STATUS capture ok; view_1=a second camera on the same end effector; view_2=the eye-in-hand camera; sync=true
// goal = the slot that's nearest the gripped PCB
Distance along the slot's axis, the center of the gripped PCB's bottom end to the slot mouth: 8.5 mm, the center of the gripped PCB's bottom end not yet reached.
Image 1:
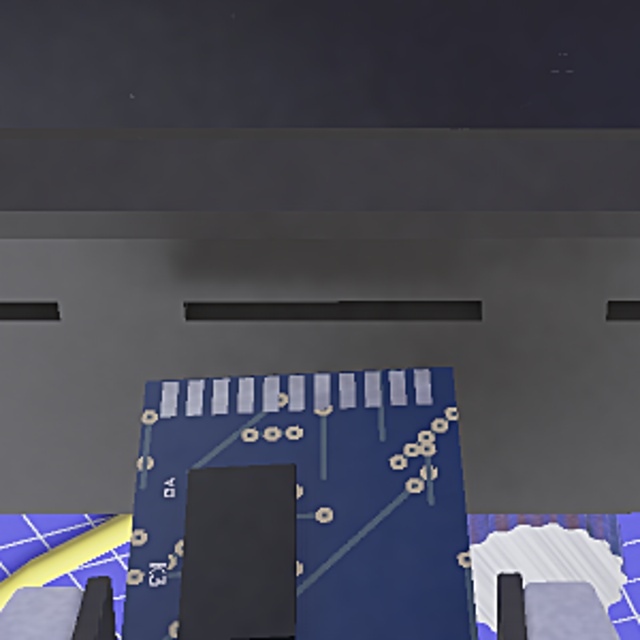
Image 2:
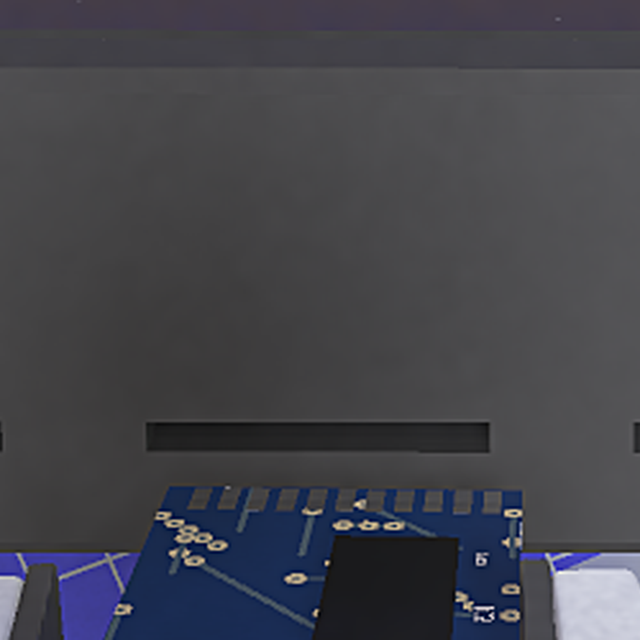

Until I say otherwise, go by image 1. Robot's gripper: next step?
Swing the gripped PCB's rear end 3.1° left, pivoting on its leading end. Move the gripped PCB 2 mm right and 1 mm to the far side. Then guide it straight in.
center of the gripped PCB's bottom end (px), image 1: [300, 378]
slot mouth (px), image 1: [333, 311]
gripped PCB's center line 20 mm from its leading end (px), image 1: [300, 592]
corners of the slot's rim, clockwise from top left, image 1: [183, 301], [482, 301], [481, 321], [185, 321]
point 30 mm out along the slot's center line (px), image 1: [317, 612]
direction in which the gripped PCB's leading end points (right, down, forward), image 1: [-0.06, -0.58, 0.82]
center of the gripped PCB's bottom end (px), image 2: [345, 498]
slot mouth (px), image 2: [318, 437]
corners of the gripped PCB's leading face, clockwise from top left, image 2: [169, 485], [522, 489], [522, 511], [170, 507]
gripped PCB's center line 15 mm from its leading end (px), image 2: [323, 597]
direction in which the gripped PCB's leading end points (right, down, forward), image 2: [0.05, -0.11, 0.99]
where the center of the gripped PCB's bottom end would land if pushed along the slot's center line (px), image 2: [349, 447]
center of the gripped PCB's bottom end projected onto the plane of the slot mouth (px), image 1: [305, 304]
